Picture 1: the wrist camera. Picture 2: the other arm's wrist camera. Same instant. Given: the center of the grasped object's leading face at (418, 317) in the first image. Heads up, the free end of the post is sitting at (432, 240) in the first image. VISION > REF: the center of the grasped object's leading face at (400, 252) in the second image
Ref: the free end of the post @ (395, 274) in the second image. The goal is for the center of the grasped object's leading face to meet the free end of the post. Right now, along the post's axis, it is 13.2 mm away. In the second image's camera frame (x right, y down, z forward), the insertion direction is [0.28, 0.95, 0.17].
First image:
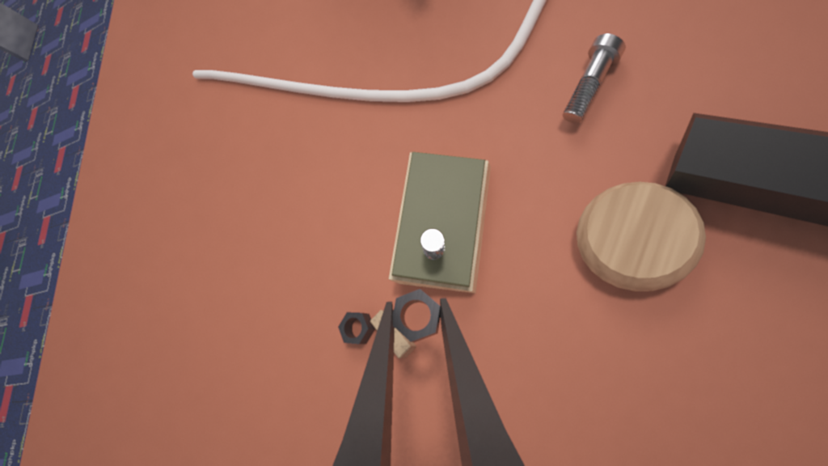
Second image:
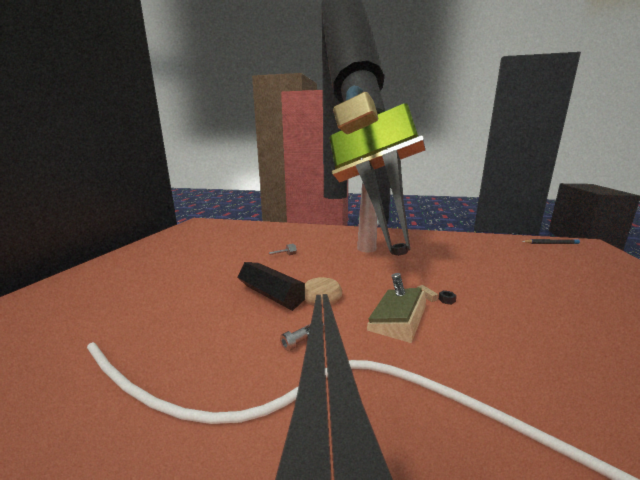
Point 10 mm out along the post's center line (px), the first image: (431, 234)
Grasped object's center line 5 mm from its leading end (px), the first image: (416, 315)
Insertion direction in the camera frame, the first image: [0.08, 0.23, 0.97]
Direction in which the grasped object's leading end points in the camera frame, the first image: [0.16, 0.30, 0.94]
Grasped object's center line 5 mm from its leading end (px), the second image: (399, 248)
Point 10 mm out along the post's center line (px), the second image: (393, 265)
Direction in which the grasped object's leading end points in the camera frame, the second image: [0.23, 0.93, 0.27]
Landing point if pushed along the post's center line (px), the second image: (403, 263)
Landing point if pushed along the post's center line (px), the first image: (421, 317)

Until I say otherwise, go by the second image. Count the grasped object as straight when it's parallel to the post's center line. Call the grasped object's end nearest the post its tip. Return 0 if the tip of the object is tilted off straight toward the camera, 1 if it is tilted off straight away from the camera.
1

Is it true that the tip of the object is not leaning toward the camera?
Yes

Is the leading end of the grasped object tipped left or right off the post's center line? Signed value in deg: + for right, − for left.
-4

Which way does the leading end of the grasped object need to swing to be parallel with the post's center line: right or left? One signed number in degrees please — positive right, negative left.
4

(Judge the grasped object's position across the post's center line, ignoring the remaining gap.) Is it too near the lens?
No

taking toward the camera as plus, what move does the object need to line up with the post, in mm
+31 mm

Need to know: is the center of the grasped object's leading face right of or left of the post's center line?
Right

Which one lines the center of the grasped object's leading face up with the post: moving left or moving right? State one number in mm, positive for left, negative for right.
10

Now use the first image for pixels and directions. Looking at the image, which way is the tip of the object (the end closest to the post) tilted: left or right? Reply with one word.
right
